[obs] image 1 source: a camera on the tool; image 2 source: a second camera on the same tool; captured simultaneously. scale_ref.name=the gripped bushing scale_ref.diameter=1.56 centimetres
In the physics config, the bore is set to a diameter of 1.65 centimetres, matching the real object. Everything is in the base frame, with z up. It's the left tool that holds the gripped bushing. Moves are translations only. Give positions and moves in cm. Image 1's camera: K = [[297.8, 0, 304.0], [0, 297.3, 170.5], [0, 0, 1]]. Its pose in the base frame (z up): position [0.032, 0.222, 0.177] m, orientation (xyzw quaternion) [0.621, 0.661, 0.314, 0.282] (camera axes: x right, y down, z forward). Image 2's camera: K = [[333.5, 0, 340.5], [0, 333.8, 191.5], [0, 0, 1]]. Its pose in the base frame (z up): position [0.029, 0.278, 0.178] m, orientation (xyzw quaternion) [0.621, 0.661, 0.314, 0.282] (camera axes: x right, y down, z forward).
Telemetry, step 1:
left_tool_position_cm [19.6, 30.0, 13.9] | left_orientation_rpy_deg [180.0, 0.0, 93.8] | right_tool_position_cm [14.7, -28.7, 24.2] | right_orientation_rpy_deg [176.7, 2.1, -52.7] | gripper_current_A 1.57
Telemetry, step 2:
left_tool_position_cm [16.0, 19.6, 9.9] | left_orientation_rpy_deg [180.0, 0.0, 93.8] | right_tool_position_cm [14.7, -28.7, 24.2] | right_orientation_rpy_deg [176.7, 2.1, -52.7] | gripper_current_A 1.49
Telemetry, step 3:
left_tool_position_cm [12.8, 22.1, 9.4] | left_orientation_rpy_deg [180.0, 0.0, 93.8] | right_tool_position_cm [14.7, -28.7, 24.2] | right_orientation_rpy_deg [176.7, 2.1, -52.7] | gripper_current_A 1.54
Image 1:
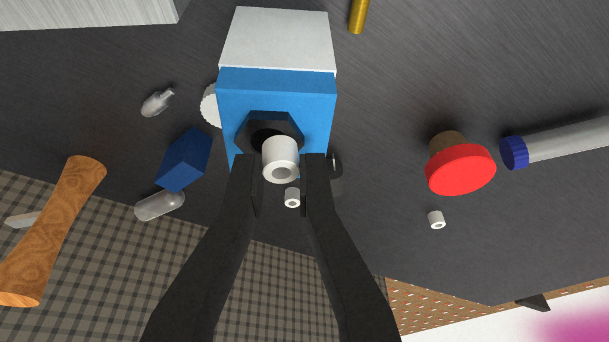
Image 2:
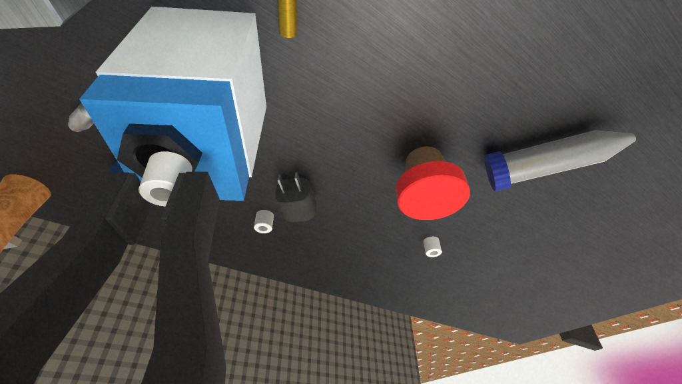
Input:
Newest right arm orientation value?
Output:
[176.7, 2.1, -52.7]

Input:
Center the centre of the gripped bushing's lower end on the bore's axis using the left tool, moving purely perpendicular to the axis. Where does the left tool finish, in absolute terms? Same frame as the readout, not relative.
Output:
[12.7, 21.6, 9.4]
